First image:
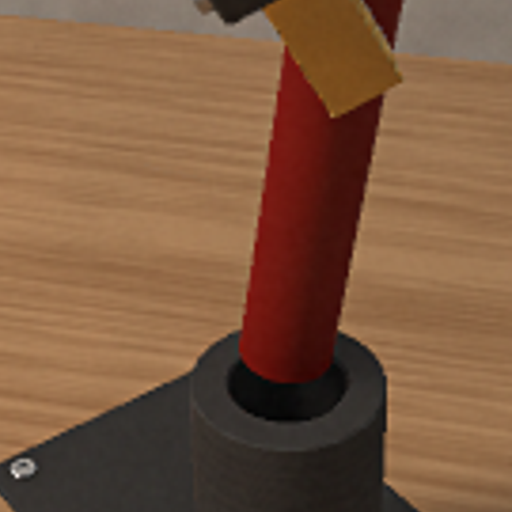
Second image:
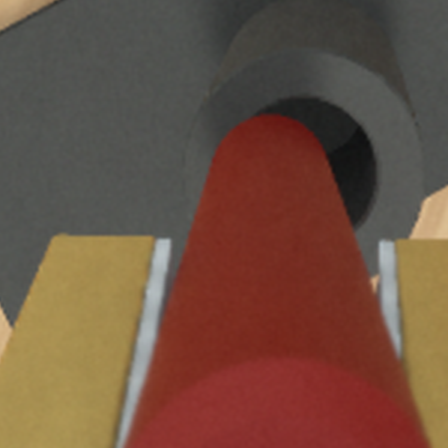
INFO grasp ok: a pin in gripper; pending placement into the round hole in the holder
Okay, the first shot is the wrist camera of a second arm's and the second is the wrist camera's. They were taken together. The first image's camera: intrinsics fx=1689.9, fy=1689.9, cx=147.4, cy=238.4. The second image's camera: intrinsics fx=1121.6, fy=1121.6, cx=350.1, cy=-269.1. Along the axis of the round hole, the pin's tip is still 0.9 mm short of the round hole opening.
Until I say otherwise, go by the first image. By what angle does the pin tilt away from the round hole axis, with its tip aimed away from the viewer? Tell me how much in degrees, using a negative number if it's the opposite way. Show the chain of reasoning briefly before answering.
If it were straight, the pin would be seen about 50° from end-on
It's seen about 49° from end-on
Its rear end leans 50 - 49 = 1° toward the viewer, so its tip points away from the viewer
Answer: +1
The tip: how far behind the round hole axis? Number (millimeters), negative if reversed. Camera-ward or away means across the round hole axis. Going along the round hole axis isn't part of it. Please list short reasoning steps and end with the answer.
The first image: tip at [284, 359], round hole at [287, 381]
The second image: tip at [269, 175], round hole at [304, 173]
Let g be the gap along the axis, d the offset away from the first image's camera, and s the offset to the right in the first image
s ≈ -0.5 mm
In the first image it looks 3.2 mm out along the axis: 0.76 g + 0.65 d = 3.2
In the second image it looks -3.9 mm across the axis (right is positive): -1.0 d + 0.08 s = -3.9
Solving: g = 0.9 mm, d = 3.9 mm
Answer: +3.9
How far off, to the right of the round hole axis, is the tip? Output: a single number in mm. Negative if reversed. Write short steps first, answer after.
Tip at [284, 359], round hole at [287, 381]
Gap along the axis ≈ 0.9 mm
Pushed straight in, it lands at [284, 363]
Its miss has a component of 3.5 px to the left
Scale that way ≈ 6.99 px/mm
Offset = 3.5 / 6.99 = 0.5 mm
Answer: -0.5
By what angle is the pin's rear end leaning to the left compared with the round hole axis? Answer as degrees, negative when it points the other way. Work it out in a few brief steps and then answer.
Tip at [284, 359]
30 mm back along its center line: [313, 192]
If it were straight, that would be at [283, 186]
The difference has a component of 30.1 px to the right
At about 7.52 px/mm, that's 30.1 / 7.52 = 4.0 mm
Its rear end leans asin(4.0 / 30) = 8° that way, so its tip points to the left
Answer: -8
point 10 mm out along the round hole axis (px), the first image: [287, 326]
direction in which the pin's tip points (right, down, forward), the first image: [-0.08, 0.78, 0.62]
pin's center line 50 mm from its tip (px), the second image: [271, 289]
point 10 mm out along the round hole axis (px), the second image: [301, 201]
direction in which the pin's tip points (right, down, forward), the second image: [-0.07, 0.22, 0.97]
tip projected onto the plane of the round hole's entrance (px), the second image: [269, 173]
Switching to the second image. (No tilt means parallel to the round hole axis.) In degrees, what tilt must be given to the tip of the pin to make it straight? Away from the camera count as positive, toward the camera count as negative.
-8°
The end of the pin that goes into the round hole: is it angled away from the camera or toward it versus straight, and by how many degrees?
Away from the camera, 8°
